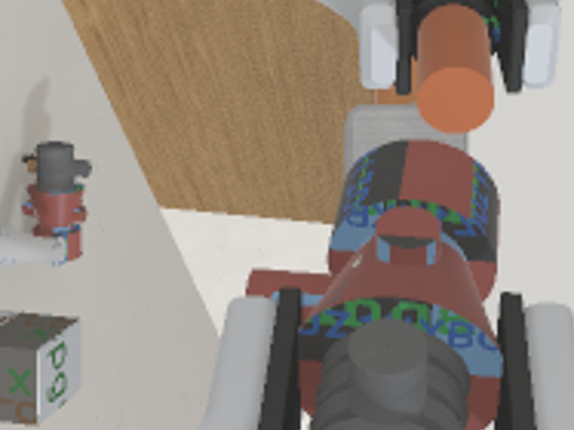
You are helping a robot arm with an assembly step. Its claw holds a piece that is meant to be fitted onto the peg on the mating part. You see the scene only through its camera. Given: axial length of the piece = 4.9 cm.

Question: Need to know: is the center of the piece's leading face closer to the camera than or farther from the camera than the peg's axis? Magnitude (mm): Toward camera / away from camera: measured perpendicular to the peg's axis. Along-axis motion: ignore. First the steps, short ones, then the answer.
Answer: Leading end at [420, 203], peg at [455, 101]
Gap along the axis ≈ 24.0 mm
Pushed straight on, it lands at [420, 104]
Its miss has a component of 2.8 px farther from the camera
Scale that way ≈ 5.94 px/mm
Offset = 2.8 / 5.94 = 0.5 mm
Answer: 0.5 mm farther

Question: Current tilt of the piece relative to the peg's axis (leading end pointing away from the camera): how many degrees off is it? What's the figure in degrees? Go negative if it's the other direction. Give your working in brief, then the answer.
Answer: Leading end at [420, 203]
30 mm back along its center line: [396, 376]
If it were straight, that would be at [420, 372]
The difference has a component of 5.2 px farther from the camera
At about 6.74 px/mm, that's 5.2 / 6.74 = 0.8 mm
Its tail end leans asin(0.8 / 30) = 2° that way, so its leading end points closer to the camera
Answer: -2

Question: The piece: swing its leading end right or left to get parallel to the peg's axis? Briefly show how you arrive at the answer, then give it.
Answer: Leading end at [420, 203]
30 mm back along its center line: [396, 376]
If it were straight, that would be at [420, 372]
The difference has a component of 24.1 px left
At about 9.45 px/mm, that's 24.1 / 9.45 = 2.6 mm
Its tail end leans asin(2.6 / 30) = 5° that way, so its leading end points right
Answer: Left

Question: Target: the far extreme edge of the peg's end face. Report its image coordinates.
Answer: [456, 133]

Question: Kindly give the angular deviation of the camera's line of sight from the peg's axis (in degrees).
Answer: 31

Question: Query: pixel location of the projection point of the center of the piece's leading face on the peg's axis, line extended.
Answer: [460, 199]
